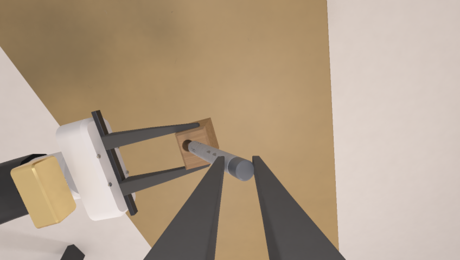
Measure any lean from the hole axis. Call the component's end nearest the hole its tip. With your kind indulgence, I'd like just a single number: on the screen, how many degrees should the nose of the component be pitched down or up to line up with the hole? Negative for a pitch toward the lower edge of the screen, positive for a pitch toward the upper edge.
+7°
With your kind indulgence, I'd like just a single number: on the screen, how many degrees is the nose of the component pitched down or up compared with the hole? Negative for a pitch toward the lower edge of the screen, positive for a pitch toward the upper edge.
-7°
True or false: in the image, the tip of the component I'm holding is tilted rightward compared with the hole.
False
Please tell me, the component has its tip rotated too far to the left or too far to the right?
Too far to the left.
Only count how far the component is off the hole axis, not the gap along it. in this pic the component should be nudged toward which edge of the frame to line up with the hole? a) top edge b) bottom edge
b
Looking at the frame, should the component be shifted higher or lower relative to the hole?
Lower
